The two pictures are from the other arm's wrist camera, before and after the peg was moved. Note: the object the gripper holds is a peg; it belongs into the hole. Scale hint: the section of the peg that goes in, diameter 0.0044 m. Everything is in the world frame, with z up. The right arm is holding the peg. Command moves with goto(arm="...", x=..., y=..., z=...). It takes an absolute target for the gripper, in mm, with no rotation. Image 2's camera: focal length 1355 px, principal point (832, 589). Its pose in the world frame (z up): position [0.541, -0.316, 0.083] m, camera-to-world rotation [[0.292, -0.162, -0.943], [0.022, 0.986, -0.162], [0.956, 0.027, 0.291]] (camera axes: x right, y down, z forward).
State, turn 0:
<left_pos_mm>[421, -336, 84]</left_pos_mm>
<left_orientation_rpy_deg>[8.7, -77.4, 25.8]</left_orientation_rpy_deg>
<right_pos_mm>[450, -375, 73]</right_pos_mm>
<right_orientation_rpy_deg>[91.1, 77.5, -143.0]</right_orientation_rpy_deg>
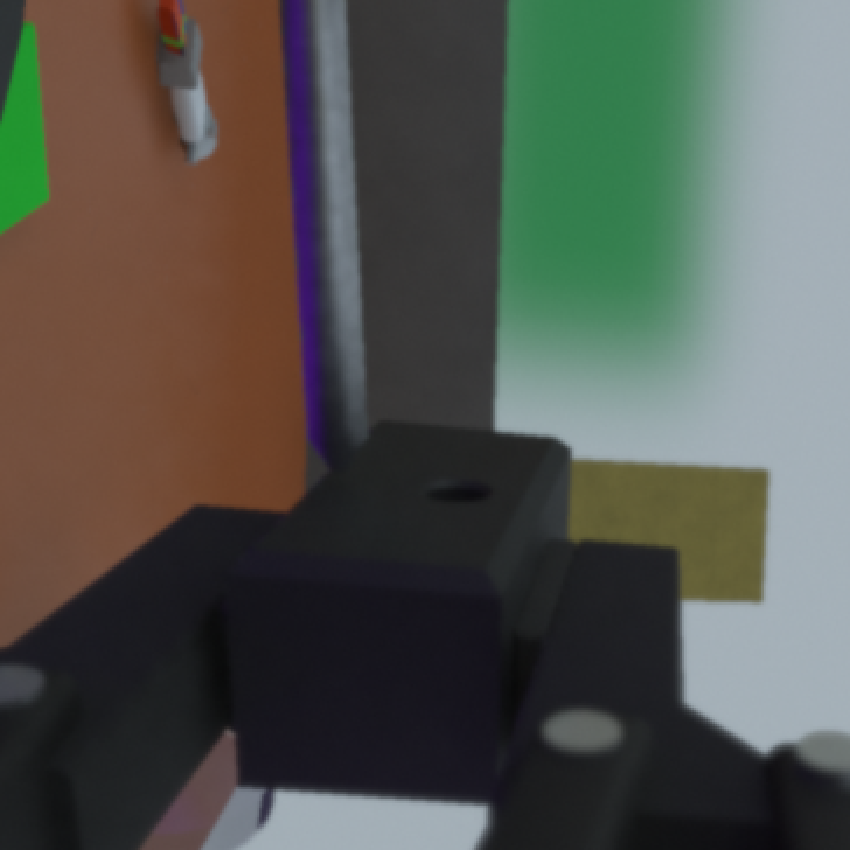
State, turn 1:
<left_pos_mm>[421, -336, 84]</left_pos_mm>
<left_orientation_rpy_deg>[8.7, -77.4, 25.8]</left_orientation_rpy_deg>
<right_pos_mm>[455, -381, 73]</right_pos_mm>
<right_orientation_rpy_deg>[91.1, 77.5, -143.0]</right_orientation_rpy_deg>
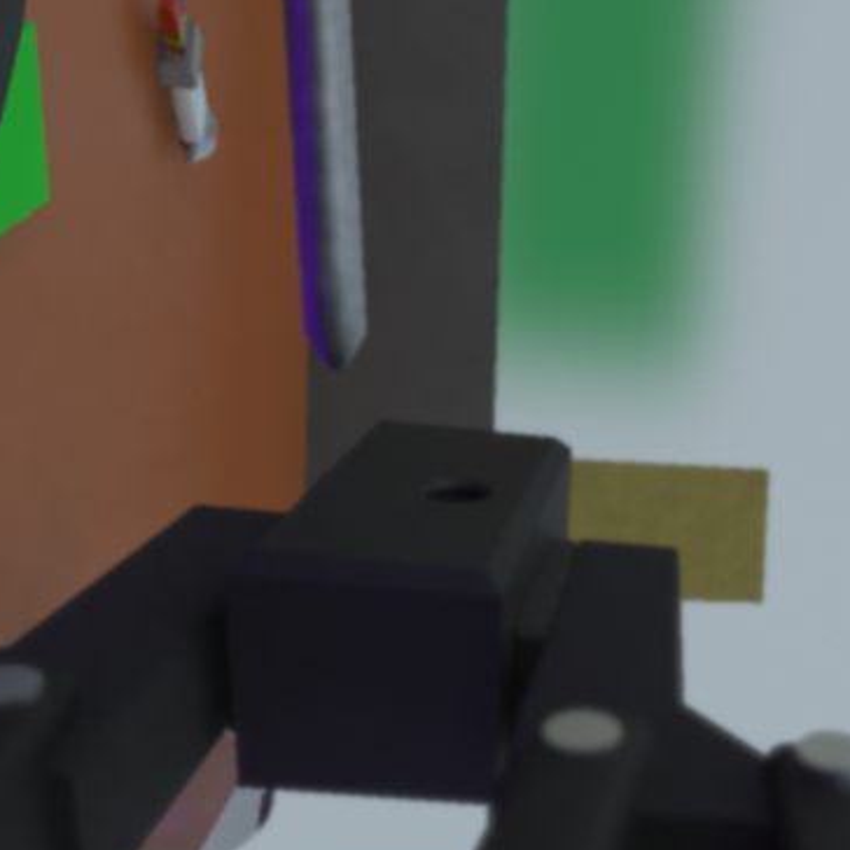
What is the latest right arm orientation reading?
[91.1, 77.5, -143.0]

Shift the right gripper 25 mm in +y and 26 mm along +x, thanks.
goto(arm="right", x=481, y=-356, z=73)

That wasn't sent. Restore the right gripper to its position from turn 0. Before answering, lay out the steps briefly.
Now at [455, -381, 73]
Move by [-5, 6, 0]
x: 455 - 5 = 450
y: -381 + 6 = -375
z: 73 + 0 = 73
So: goto(arm="right", x=450, y=-375, z=73)
